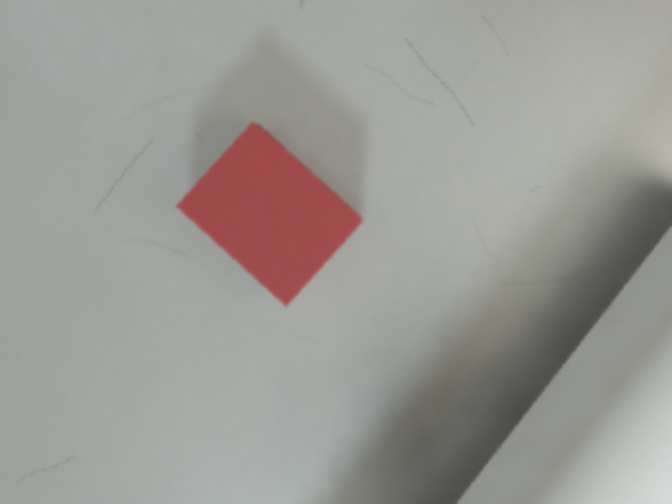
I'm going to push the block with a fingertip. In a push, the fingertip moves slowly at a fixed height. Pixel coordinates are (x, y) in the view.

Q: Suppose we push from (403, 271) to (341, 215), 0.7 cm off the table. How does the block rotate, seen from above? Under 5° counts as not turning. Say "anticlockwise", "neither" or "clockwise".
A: anticlockwise
